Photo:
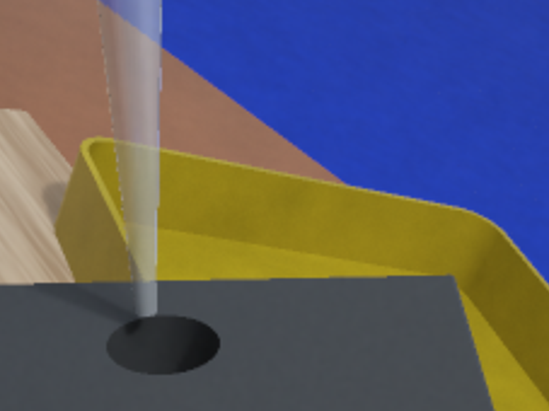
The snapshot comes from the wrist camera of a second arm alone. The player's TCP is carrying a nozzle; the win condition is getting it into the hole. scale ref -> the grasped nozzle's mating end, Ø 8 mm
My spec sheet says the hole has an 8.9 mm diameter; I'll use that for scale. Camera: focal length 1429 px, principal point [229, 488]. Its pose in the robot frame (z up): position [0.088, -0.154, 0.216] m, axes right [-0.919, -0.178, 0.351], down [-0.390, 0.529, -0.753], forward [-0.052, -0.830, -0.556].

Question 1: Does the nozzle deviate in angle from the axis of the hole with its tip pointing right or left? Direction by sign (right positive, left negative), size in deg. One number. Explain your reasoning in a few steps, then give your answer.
Tip at [145, 312]
20 mm back along its center line: [132, 63]
If it were straight, that would be at [131, 65]
The difference has a component of 0.9 px right
At about 14.16 px/mm, that's 0.9 / 14.16 = 0.1 mm
Its tail end leans asin(0.1 / 20) = 0° that way
=> 0
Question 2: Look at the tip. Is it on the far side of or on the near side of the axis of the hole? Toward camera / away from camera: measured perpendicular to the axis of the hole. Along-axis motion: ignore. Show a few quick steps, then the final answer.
Tip at [145, 312], hole at [163, 344]
Gap along the axis ≈ 1.4 mm
Pushed straight in, it lands at [146, 327]
Its miss has a component of 17.9 px to the far side
Scale that way ≈ 6.54 px/mm
Offset = 17.9 / 6.54 = 2.7 mm
=> far side
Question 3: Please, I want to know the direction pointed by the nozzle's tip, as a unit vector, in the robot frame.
[-0.36, -0.06, -0.93]
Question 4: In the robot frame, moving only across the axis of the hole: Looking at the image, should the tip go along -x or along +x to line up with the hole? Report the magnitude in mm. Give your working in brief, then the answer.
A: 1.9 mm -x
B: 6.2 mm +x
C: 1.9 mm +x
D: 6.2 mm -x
Move right ≈ 1.3 mm, along [-0.90, -0.24, 0.36]
Move to the far side ≈ -2.7 mm, along [0.26, -0.97, -0.01]
x: 1.3 × -0.9 + -2.7 × 0.26 = -1.9 mm
=> A
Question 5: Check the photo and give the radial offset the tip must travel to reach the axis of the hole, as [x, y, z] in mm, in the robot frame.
[-1.8, 2.3, 0.5]
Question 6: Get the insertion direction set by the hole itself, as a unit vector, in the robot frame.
[-0.35, -0.08, -0.93]
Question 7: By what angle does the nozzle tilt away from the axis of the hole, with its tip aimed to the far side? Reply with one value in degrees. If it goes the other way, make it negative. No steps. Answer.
-1
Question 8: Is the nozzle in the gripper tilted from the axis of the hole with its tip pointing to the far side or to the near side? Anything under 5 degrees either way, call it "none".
none
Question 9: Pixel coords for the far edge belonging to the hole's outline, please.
[161, 315]
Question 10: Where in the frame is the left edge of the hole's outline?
[106, 346]
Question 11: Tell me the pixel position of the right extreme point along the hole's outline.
[220, 341]
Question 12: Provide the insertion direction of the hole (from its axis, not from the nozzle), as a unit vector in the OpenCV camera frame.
[0.01, 0.80, 0.60]
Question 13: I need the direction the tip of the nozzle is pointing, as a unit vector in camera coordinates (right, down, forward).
[0.01, 0.81, 0.59]
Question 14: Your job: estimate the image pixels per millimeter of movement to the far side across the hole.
6.7
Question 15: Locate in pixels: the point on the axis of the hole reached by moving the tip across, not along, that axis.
[162, 329]
